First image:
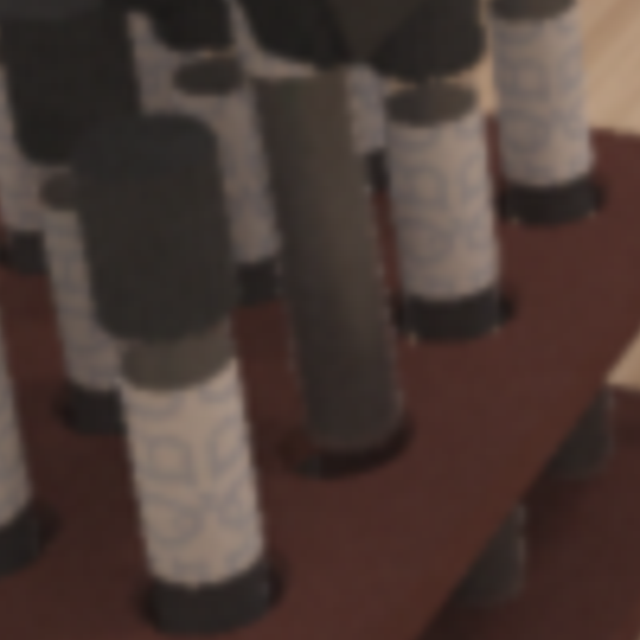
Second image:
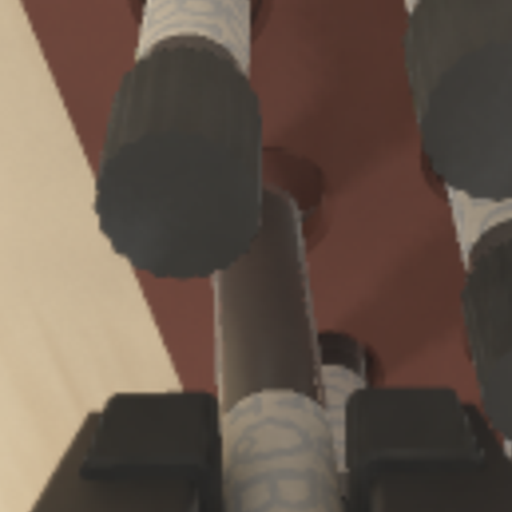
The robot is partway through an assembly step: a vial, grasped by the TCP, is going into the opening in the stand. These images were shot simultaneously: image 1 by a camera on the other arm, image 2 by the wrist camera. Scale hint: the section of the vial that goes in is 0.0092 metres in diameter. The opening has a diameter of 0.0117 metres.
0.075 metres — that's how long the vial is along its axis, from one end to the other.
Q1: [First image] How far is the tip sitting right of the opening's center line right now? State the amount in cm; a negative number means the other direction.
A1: 0.1

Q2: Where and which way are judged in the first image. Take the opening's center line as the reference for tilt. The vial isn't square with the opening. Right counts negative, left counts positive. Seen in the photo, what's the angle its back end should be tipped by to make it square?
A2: -2°

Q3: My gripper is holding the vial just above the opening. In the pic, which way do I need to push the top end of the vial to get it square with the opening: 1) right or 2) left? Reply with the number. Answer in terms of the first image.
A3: 1

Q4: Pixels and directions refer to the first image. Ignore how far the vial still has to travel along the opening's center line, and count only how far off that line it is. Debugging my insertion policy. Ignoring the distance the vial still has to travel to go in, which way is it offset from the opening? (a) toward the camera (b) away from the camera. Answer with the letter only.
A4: a

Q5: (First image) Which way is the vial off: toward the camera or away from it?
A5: Toward the camera, 1 mm.

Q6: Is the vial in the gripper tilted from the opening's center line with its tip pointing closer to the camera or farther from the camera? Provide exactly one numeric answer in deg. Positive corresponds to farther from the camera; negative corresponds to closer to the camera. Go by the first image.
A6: -2

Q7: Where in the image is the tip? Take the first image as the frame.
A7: (354, 426)

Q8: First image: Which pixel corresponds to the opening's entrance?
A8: (341, 435)

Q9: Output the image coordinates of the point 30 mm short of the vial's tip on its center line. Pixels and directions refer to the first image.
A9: (306, 129)

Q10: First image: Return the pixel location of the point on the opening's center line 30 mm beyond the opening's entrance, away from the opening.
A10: (303, 144)

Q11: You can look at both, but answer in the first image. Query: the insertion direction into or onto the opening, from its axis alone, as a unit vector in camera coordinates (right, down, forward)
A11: [0.05, 0.91, 0.41]

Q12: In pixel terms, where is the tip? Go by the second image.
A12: (254, 216)

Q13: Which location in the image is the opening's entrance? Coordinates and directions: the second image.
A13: (270, 206)

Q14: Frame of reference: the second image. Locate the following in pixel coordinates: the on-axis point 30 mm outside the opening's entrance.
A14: (271, 372)

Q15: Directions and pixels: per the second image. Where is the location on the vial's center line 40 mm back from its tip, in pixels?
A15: (277, 458)

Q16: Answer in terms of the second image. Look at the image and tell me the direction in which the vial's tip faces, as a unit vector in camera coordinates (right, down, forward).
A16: [-0.10, -0.65, 0.75]

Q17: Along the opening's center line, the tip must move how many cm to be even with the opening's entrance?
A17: 0.1 cm

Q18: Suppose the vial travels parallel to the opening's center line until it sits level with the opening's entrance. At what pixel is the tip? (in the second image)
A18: (255, 209)

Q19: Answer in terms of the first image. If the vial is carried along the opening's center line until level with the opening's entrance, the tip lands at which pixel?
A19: (356, 439)

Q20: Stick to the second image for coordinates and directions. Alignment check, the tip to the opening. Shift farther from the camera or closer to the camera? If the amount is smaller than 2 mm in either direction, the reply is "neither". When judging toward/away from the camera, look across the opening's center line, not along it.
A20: neither
